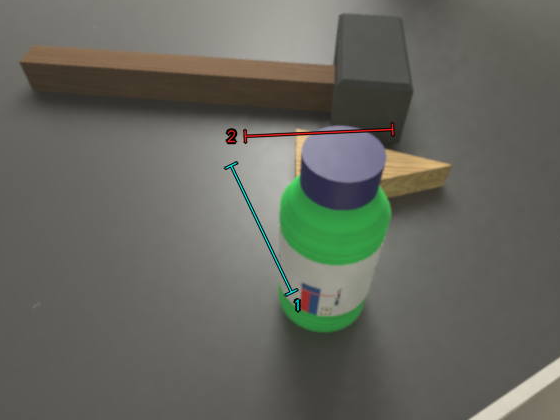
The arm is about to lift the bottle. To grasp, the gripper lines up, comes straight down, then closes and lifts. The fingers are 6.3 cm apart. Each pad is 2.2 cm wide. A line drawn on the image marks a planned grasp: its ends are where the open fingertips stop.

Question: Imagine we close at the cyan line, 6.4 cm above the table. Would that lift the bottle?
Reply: No
